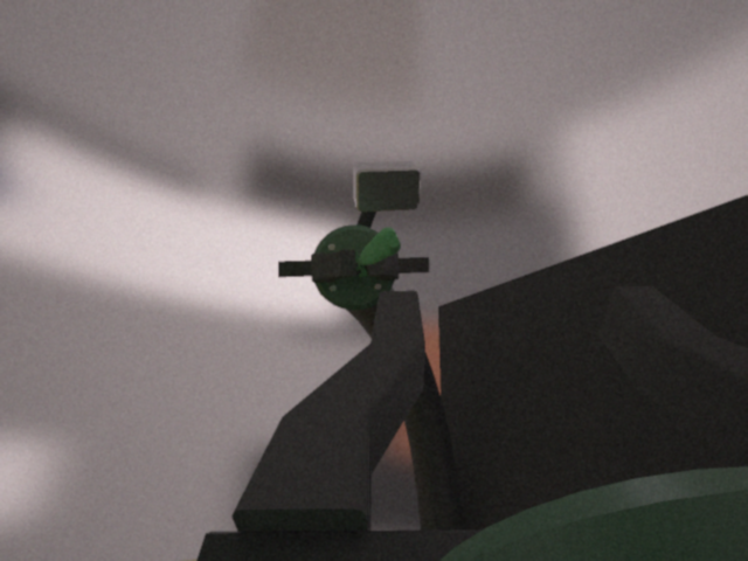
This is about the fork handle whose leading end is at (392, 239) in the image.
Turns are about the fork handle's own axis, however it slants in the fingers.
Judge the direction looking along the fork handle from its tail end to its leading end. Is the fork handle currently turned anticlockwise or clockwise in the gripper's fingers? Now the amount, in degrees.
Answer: 23 degrees clockwise
